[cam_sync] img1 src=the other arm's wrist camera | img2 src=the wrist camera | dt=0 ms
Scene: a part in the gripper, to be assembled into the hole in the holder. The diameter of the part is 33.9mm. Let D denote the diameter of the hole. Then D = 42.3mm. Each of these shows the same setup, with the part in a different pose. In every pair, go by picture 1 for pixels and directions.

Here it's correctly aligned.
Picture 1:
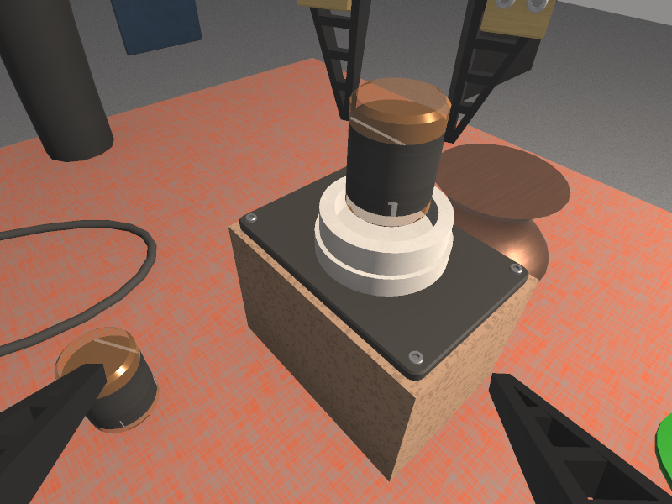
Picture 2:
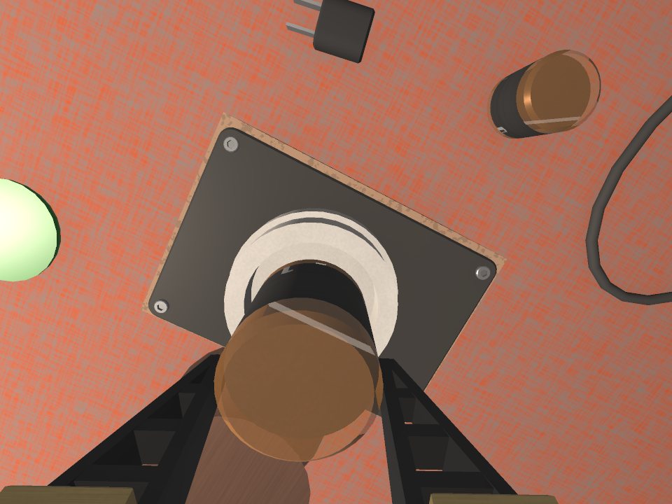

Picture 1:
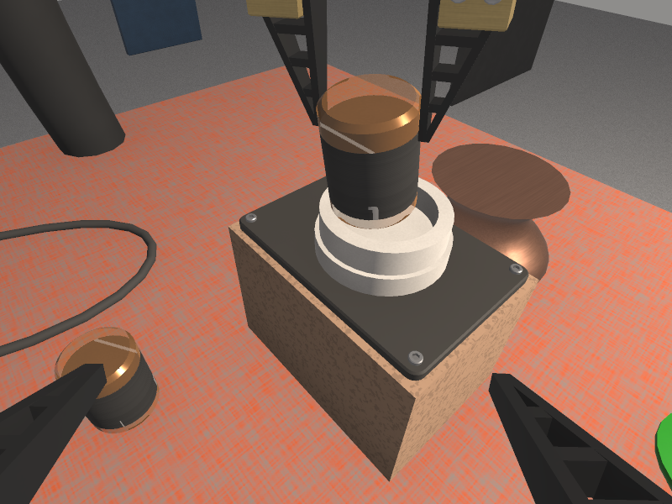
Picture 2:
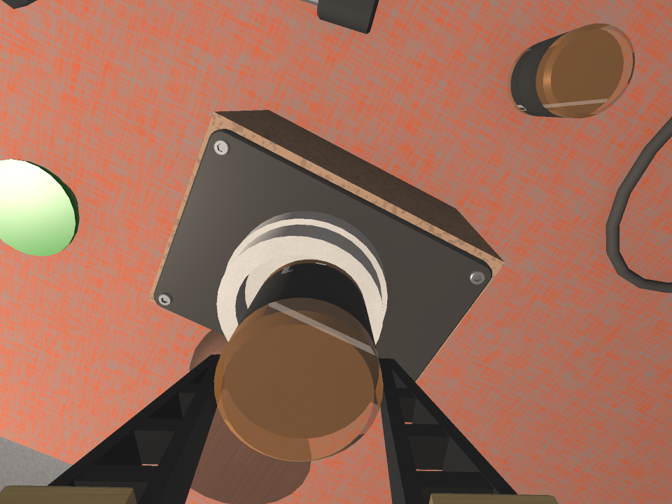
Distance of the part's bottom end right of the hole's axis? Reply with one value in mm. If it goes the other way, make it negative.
-5.5
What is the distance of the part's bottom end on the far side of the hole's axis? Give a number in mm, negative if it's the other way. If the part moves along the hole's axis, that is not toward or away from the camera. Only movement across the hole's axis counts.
-3.4
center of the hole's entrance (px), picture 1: [386, 206]
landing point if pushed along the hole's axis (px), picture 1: [372, 210]
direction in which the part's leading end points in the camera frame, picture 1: [0.10, 0.64, 0.76]

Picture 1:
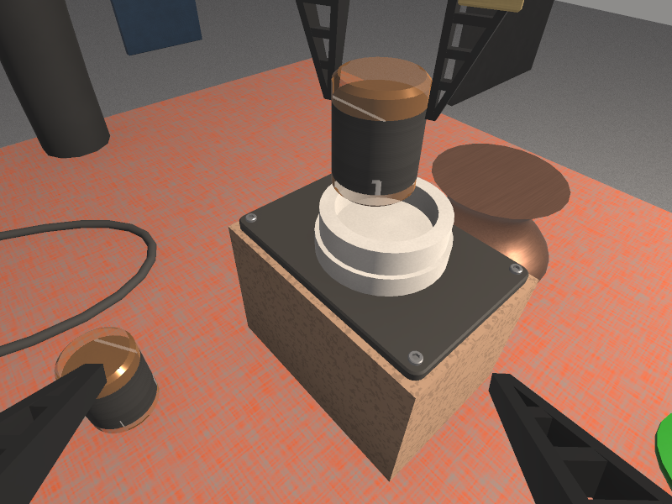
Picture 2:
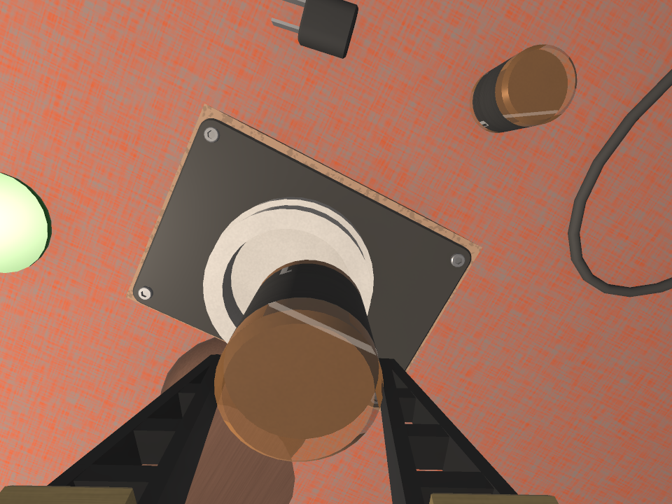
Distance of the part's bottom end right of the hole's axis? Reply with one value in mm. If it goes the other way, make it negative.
-6.4
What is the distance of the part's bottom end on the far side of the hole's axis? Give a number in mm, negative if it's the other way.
5.2
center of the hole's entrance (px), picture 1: [386, 206]
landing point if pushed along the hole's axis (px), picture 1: [371, 197]
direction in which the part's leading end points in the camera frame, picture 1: [-0.01, 0.73, 0.69]
